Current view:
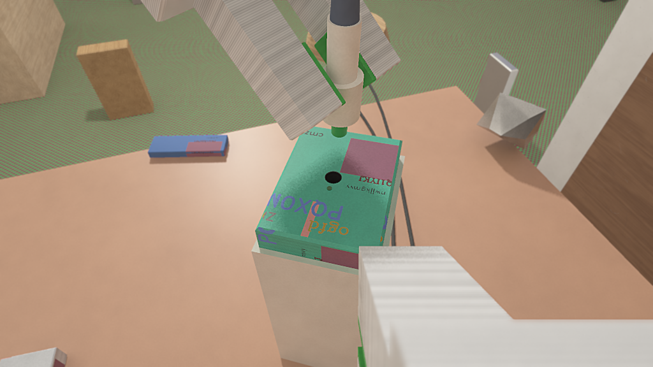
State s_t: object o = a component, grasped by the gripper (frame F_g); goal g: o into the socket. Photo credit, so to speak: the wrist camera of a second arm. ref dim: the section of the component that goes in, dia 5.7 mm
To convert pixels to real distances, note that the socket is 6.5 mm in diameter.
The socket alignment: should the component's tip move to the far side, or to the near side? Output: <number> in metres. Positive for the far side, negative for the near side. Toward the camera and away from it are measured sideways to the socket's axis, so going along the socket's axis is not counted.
-0.0010

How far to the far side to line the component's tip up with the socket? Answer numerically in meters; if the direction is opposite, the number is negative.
-0.0010

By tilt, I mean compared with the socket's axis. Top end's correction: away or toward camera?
away

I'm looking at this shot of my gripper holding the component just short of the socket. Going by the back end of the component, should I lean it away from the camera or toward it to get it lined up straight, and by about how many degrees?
Away from the camera, 4°

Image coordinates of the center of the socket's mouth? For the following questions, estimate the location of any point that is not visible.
[333, 177]

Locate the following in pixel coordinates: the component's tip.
[339, 132]

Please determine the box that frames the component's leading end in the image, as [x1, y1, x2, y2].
[331, 126, 347, 137]

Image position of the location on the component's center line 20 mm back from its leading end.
[341, 86]

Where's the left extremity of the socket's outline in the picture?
[325, 177]

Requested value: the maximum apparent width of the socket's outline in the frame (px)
16

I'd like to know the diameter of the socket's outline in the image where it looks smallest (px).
12

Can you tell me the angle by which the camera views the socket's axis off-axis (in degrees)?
44

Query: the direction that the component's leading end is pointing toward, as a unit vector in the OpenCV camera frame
[-0.01, 0.63, 0.78]

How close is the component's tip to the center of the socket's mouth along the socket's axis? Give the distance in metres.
0.0223 m

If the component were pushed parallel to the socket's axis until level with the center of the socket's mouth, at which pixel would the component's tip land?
[338, 175]

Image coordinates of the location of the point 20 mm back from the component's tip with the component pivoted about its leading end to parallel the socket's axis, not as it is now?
[340, 83]
